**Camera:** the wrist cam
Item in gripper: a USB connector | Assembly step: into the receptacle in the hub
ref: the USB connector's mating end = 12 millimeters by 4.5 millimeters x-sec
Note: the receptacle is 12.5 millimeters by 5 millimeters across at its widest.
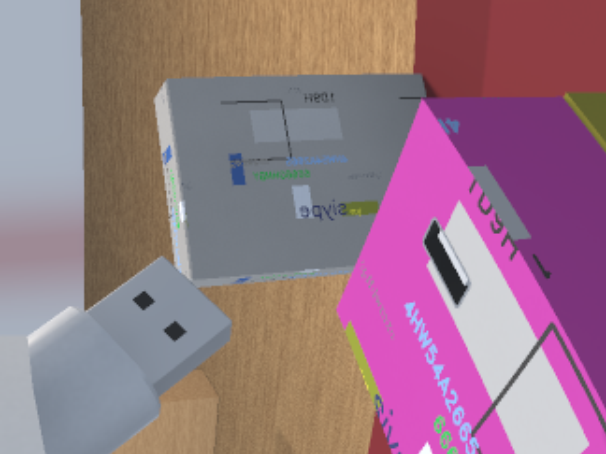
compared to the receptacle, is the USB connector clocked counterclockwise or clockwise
clockwise
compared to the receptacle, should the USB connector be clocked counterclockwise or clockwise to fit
counterclockwise
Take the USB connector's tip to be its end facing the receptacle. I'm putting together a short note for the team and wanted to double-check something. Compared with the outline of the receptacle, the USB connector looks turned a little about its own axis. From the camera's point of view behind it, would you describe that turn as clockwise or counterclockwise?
Clockwise
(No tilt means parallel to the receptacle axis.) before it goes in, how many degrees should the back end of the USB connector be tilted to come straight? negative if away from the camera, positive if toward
-9°
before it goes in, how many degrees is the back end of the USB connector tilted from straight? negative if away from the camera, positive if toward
+9°
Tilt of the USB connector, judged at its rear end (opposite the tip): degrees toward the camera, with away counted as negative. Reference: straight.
9°
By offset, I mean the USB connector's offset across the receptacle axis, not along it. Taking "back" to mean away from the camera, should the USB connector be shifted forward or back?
back
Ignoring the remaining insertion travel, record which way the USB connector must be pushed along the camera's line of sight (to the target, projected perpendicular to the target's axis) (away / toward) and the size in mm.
Away, 11 mm
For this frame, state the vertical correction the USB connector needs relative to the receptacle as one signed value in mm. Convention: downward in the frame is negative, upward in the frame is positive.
+1 mm
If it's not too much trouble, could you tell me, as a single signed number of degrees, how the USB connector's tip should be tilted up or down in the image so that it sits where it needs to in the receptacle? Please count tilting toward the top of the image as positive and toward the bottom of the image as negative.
-30°
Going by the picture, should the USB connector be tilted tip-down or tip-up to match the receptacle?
tip-down
